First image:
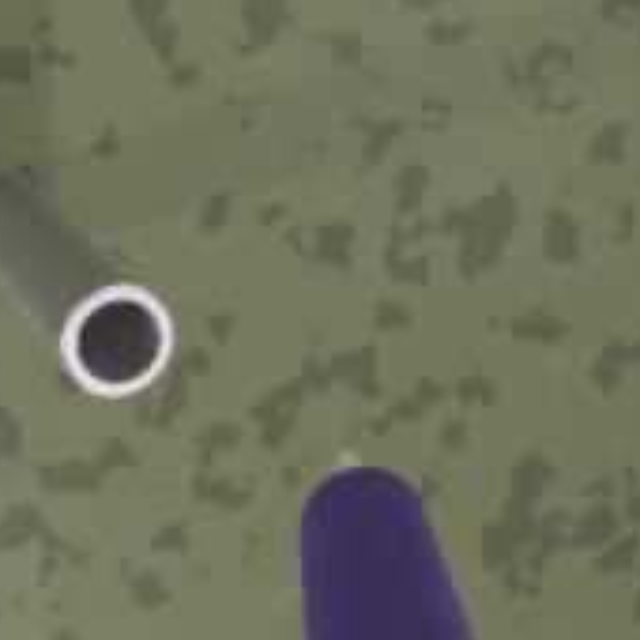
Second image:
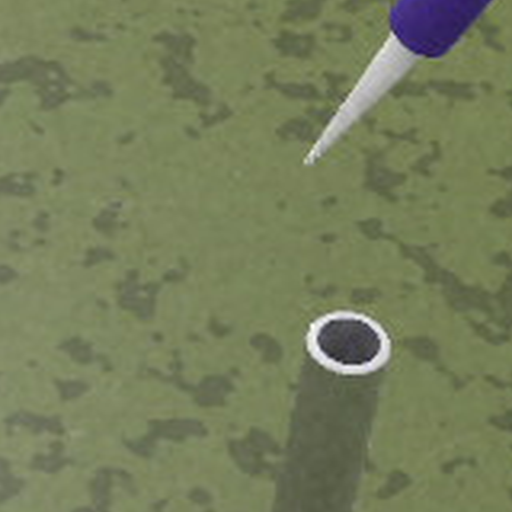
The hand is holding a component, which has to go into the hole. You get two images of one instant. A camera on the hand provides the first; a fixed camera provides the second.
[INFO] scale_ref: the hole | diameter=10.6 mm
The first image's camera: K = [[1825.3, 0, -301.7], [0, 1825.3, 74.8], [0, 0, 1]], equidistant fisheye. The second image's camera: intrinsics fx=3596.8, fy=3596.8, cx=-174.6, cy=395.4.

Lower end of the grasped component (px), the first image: (345, 455)
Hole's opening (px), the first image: (119, 341)
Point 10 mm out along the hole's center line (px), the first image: (140, 365)
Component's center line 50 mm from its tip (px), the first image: (372, 575)
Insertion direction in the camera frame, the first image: [-0.03, -0.13, 0.99]
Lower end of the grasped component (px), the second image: (308, 162)
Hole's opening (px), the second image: (348, 341)
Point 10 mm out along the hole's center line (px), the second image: (357, 300)
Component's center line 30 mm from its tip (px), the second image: (404, 47)
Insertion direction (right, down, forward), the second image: [-0.04, 0.66, 0.75]
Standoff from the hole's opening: 43 mm
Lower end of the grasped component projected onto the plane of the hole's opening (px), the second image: (272, 346)
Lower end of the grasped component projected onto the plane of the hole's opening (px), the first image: (220, 339)
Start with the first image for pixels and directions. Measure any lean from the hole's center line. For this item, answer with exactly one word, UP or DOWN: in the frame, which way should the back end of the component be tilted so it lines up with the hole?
DOWN
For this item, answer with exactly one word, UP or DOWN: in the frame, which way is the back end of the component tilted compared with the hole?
UP
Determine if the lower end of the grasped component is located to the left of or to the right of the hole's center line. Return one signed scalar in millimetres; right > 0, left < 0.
13
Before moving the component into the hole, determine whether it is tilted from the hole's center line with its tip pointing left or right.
Right
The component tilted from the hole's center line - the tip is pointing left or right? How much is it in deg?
Right, 19 deg
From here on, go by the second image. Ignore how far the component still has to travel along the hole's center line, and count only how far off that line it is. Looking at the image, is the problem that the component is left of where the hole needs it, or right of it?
It's left of it.
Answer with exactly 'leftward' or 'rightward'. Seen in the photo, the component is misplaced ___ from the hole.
leftward
